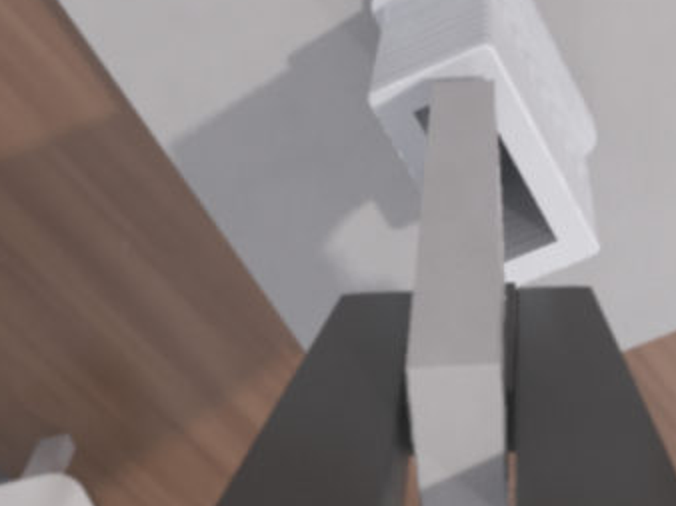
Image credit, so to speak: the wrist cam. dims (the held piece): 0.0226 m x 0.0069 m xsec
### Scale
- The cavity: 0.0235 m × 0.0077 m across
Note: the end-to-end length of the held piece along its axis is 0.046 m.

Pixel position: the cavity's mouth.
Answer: (487, 178)
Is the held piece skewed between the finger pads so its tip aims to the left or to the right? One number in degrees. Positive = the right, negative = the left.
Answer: -1.6
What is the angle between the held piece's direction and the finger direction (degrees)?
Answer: 1.7
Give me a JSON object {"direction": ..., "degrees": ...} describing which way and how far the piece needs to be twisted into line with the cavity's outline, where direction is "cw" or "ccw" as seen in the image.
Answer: {"direction": "ccw", "degrees": 22.8}
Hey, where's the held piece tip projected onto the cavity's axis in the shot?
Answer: (487, 189)
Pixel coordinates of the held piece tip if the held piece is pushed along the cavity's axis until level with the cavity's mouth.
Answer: (469, 157)
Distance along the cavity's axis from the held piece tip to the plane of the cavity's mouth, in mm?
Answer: 2.3 mm
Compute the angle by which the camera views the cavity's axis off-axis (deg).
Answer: 31.9
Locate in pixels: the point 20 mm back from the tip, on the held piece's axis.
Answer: (467, 275)
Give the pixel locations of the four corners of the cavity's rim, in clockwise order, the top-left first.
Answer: (412, 112), (473, 85), (558, 241), (501, 264)
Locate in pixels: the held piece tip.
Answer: (469, 168)
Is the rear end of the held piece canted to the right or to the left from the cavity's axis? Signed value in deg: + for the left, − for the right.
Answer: 0.0
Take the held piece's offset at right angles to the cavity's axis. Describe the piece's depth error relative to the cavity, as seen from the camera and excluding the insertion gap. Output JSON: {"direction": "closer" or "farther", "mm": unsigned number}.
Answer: {"direction": "closer", "mm": 2.8}
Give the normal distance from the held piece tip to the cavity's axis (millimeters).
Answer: 3.5
